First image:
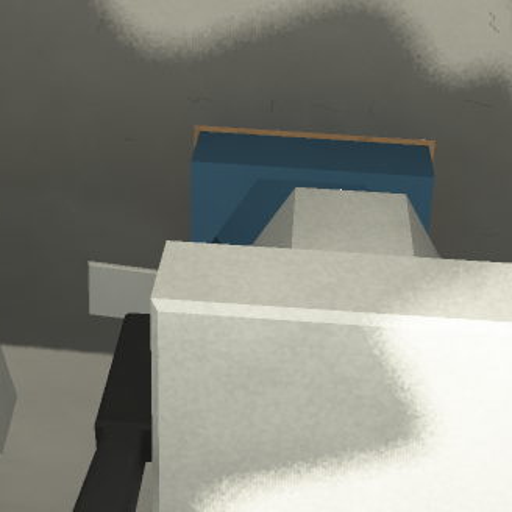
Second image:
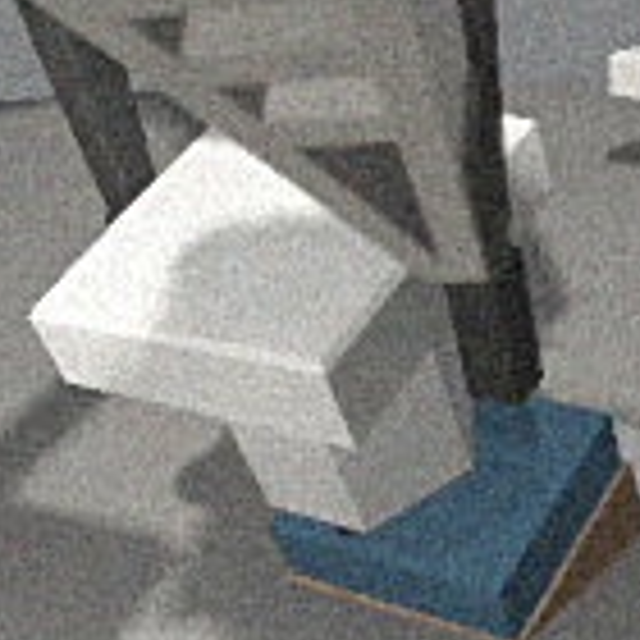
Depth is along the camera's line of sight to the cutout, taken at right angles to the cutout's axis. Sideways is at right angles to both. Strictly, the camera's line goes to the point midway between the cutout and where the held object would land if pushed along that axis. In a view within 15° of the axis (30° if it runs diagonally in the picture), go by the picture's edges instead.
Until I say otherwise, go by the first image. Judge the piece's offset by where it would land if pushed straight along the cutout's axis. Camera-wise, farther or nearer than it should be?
Nearer
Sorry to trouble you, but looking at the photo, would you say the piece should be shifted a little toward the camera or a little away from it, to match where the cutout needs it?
away
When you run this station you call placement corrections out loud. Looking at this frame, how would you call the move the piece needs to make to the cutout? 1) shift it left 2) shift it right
1
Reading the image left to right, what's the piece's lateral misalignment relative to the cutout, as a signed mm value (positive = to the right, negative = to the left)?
+6.3 mm
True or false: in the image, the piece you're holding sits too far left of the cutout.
False
